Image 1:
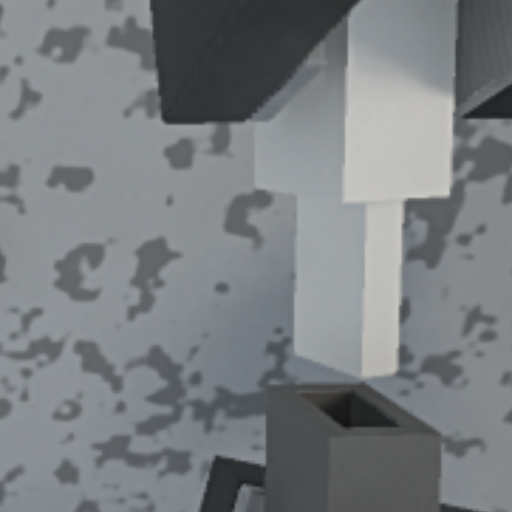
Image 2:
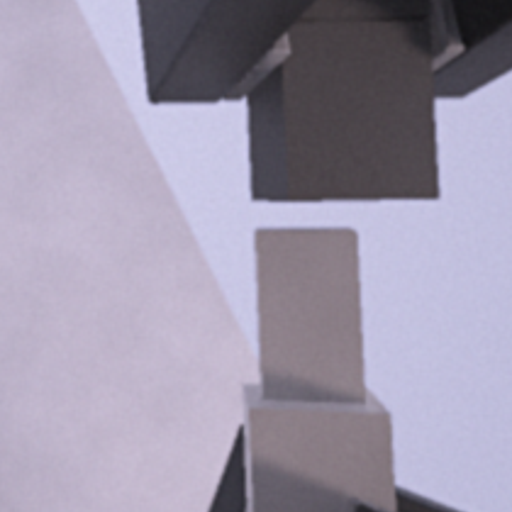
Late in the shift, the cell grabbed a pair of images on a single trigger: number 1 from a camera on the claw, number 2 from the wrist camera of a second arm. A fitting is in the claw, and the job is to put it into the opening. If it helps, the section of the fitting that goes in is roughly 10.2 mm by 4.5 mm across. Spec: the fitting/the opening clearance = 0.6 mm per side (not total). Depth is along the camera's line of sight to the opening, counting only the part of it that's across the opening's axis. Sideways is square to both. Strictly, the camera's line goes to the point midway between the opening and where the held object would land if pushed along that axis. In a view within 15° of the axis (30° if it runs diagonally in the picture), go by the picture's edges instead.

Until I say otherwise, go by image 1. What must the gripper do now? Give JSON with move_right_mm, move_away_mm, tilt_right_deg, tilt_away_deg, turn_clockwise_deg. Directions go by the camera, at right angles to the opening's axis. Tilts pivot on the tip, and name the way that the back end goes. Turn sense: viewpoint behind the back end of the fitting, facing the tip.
{"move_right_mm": 0.6, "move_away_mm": -5.3, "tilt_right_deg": 0, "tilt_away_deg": 0, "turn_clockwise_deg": 18}
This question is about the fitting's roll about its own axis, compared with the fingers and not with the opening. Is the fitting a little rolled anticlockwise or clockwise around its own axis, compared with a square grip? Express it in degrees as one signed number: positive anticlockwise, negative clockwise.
18
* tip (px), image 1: [343, 363]
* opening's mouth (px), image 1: [348, 407]
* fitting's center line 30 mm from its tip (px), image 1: [351, 76]
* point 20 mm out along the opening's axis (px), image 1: [354, 210]
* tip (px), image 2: [303, 229]
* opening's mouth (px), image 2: [341, 200]
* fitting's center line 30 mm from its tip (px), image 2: [316, 509]
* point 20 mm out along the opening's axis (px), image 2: [350, 382]
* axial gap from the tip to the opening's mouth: 0.30 cm
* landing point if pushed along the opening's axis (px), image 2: [302, 201]
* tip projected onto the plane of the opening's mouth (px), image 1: [342, 391]
